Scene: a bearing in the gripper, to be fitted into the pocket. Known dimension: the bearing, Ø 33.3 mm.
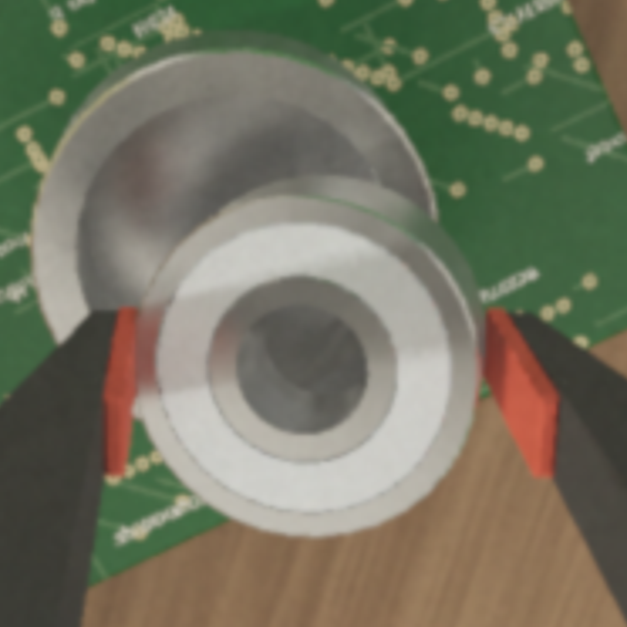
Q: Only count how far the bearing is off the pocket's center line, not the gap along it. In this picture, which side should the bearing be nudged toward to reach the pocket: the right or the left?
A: It should be nudged toward the left.

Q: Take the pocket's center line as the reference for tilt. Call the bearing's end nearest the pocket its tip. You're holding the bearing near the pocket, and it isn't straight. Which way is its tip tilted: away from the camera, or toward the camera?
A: away

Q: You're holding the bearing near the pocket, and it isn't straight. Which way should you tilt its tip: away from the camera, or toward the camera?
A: toward

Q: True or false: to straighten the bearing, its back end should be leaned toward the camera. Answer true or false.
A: false

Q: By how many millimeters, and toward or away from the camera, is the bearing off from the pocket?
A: 8.6 mm away from the camera.

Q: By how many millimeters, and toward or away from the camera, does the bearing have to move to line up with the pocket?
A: 8.6 mm toward the camera.

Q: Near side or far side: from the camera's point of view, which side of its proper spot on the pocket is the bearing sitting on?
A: Far side

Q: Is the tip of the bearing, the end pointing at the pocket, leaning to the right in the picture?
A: Yes

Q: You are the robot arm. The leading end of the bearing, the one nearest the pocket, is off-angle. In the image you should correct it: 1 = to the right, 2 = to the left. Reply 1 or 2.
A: 2

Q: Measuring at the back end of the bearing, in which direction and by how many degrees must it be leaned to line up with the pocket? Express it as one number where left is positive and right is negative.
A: -11°
